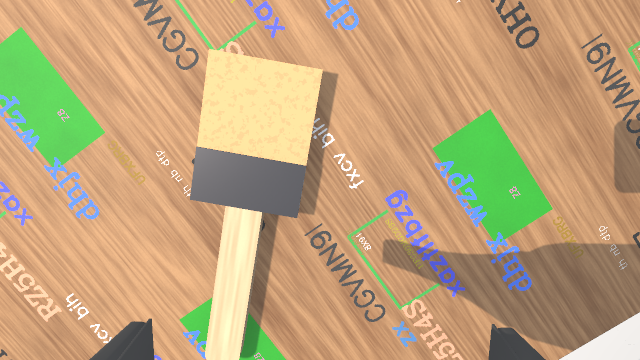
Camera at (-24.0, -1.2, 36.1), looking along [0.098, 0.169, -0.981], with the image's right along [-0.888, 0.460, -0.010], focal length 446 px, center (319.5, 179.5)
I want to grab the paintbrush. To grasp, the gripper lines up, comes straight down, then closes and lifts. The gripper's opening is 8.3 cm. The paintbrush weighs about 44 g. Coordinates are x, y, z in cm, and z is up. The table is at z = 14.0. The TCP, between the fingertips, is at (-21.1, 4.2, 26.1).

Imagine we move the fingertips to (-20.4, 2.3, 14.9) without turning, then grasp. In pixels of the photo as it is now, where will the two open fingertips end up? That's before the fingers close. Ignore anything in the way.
(207, 189) and (377, 192)

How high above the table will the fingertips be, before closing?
0.9 cm

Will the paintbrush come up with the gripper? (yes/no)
no

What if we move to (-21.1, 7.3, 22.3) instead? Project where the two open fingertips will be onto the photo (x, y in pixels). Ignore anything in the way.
(241, 353) and (485, 357)

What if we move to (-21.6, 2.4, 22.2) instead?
(181, 223) and (437, 227)
